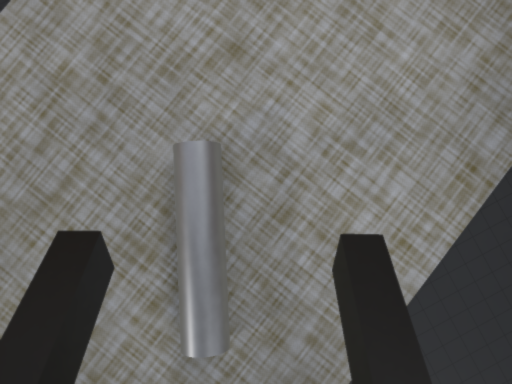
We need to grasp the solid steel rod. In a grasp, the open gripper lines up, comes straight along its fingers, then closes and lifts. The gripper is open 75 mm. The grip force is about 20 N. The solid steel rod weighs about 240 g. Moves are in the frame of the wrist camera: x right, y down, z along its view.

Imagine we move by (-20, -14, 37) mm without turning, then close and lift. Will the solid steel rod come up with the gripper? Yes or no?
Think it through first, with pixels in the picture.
Open fingertips: (96, 202) and (271, 204)
Their height above the table: 14 mm
Way in: clear.
The fingers overlap it by 19 mm from their tips.
Width at the pads: 21 mm
Once gripped, the pads press on it about 10° from head-on.
Weight: about 240 g
Center of mass: (201, 245)
The pads can hold that.
Answer: Yes
